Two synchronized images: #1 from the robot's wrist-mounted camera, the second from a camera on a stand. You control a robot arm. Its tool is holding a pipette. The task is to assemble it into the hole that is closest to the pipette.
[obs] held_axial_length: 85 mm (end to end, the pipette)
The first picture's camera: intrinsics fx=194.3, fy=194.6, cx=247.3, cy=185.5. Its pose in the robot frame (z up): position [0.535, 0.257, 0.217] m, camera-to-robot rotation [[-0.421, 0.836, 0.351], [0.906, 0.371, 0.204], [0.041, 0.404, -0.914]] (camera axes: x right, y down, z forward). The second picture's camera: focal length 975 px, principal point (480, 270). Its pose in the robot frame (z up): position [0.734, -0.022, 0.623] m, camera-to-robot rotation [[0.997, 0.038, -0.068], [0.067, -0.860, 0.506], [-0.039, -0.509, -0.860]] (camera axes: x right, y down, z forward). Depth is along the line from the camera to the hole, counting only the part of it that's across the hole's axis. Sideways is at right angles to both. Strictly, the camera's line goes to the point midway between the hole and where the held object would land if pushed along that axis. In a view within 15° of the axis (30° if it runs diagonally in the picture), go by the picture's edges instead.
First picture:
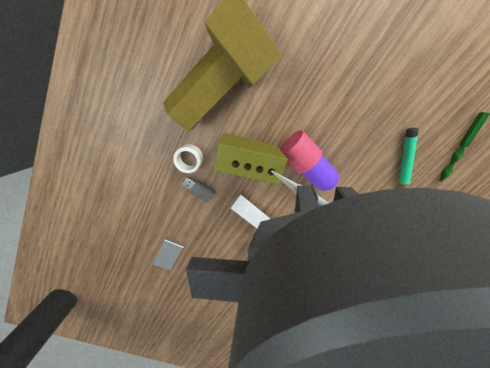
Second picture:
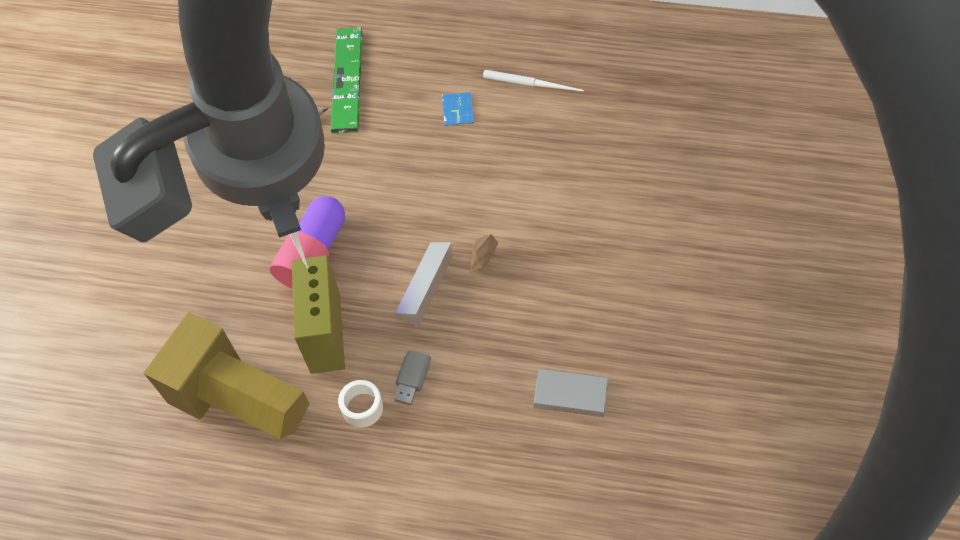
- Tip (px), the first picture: (271, 171)
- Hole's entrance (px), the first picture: (271, 172)
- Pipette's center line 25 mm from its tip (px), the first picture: (285, 180)
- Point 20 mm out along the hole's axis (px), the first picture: (275, 180)
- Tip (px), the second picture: (307, 267)
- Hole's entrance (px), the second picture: (312, 269)
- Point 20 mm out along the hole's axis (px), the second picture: (307, 254)
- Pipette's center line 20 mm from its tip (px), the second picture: (298, 246)
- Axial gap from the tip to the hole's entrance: 6 mm
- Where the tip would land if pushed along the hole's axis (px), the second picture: (309, 272)
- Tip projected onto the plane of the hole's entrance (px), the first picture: (270, 169)
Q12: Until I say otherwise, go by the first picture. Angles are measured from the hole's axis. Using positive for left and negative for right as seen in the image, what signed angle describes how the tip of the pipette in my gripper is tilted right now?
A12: 15°
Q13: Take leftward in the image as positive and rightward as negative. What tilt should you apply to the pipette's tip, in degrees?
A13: -15°
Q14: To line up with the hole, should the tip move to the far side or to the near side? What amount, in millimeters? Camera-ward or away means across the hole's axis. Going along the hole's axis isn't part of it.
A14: Far side, 3 mm
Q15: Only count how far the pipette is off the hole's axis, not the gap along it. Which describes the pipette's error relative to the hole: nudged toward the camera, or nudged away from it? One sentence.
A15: It's nudged toward the camera.
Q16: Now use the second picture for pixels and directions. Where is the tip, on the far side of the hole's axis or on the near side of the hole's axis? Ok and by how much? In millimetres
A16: Near side, 1 mm
